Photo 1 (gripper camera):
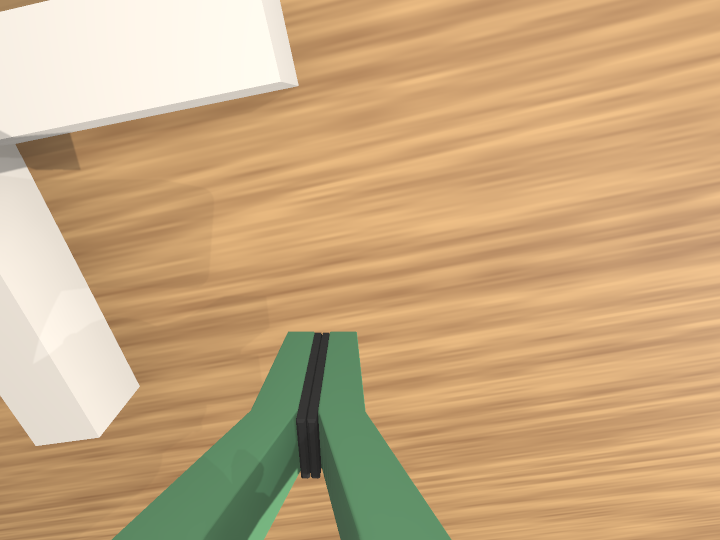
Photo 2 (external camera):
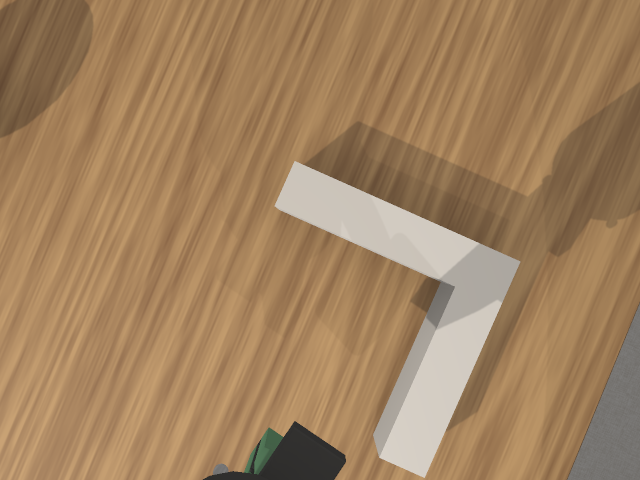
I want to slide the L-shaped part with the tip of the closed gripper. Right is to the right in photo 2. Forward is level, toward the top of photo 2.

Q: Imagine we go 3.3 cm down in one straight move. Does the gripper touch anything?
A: No.
